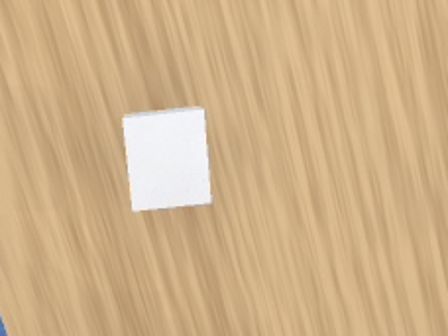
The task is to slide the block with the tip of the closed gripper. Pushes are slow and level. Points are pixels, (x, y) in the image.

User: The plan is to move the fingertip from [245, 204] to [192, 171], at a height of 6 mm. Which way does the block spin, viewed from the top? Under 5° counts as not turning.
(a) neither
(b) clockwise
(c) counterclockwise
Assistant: b
